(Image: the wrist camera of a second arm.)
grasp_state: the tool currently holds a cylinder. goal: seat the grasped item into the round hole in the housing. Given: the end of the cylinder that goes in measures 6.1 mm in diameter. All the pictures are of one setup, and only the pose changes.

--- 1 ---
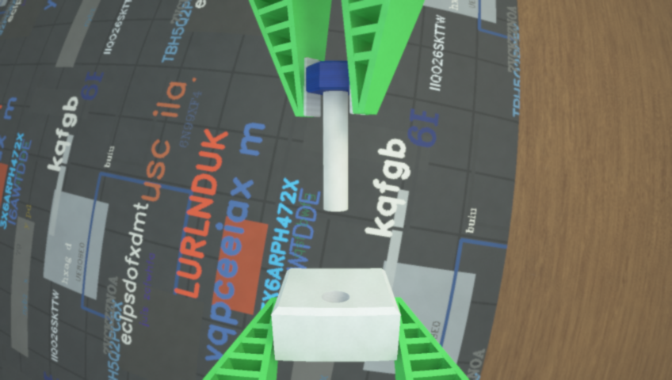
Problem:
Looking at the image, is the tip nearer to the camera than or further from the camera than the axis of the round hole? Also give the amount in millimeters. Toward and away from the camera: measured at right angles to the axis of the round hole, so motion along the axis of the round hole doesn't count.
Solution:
0.0 mm

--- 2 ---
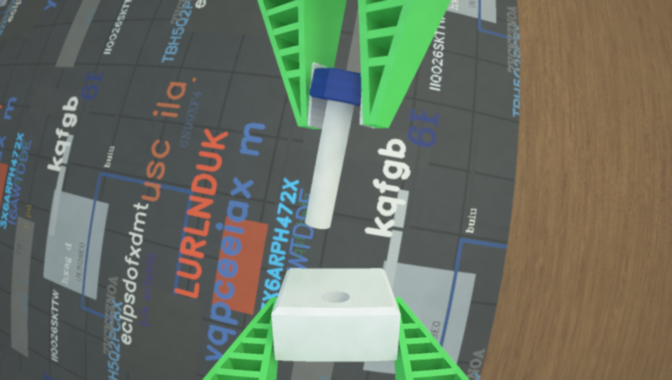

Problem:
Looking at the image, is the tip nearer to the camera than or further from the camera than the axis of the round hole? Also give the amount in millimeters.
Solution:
nearer, 5.3 mm

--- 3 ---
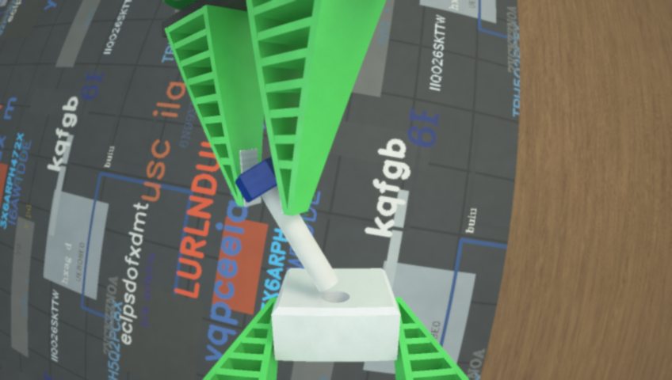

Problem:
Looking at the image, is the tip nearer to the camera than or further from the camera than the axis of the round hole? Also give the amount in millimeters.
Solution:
nearer, 1.2 mm

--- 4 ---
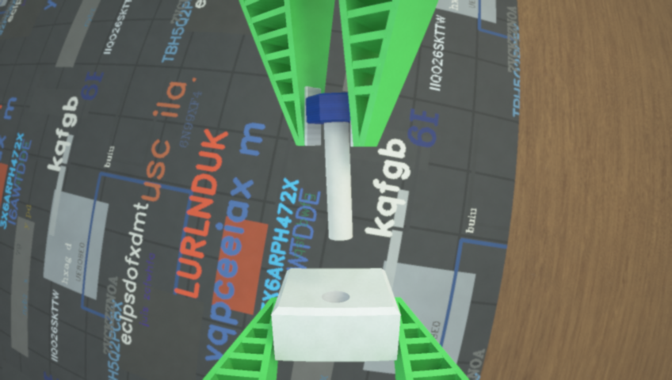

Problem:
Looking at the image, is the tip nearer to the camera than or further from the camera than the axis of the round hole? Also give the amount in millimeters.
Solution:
further, 0.5 mm

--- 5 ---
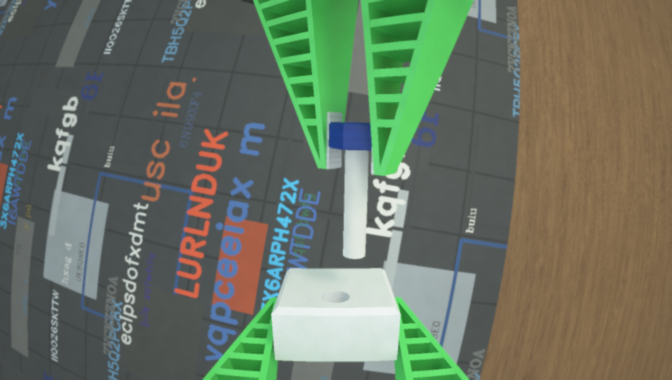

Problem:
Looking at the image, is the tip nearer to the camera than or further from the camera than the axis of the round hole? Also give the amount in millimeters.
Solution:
further, 5.8 mm

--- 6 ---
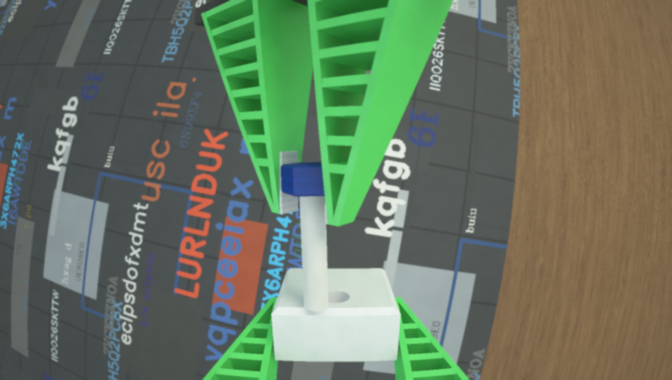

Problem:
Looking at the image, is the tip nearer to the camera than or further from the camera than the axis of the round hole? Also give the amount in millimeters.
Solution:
nearer, 6.1 mm

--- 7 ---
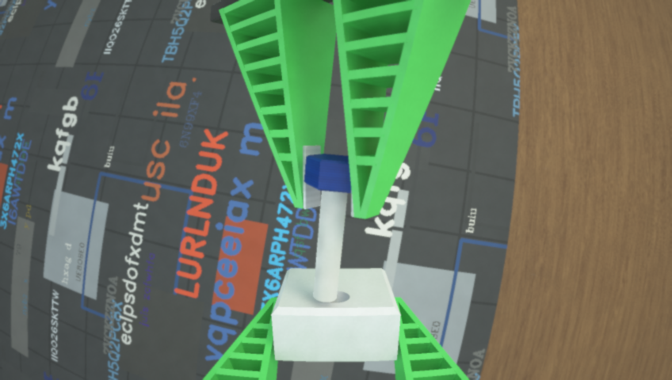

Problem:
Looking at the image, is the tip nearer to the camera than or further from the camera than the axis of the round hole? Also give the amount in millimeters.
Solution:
nearer, 3.6 mm

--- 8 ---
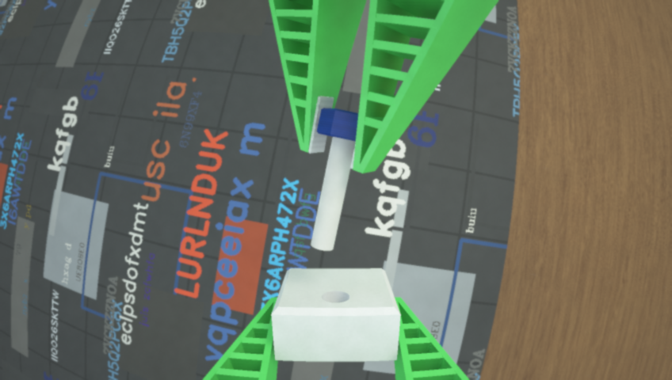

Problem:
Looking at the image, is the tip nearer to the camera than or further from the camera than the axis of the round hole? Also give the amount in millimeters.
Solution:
further, 3.5 mm
